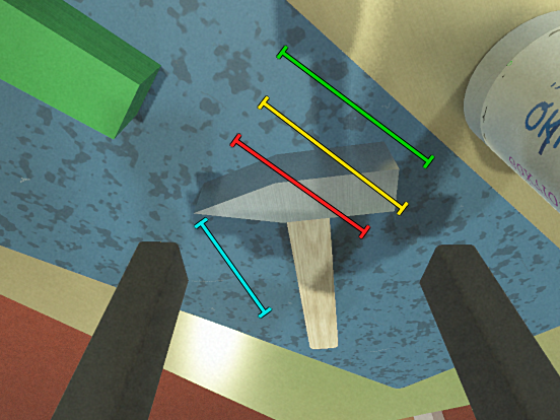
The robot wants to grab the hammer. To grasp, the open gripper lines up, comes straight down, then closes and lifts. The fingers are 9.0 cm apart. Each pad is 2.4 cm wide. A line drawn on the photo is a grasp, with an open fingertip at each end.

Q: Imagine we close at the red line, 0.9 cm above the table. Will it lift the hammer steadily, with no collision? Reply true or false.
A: true
